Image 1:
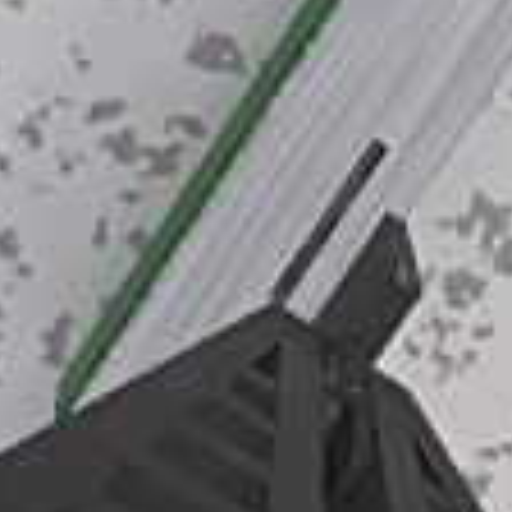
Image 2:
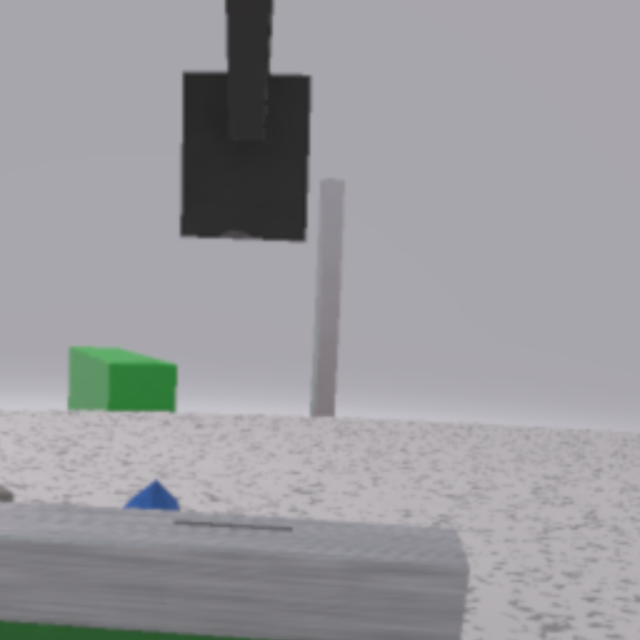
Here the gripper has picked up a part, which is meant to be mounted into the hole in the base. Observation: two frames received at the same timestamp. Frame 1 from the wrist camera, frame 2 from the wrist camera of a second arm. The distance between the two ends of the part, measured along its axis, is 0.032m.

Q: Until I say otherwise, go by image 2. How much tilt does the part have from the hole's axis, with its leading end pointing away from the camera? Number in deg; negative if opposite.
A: 0
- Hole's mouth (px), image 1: (328, 222)
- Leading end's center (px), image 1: (324, 322)
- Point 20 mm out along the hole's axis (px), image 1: (327, 250)
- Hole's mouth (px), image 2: (233, 525)
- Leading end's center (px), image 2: (243, 239)
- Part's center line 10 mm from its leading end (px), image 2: (244, 187)
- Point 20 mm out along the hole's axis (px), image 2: (237, 430)
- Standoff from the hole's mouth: 58 mm
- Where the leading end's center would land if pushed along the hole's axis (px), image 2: (233, 525)
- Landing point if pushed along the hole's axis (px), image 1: (328, 222)
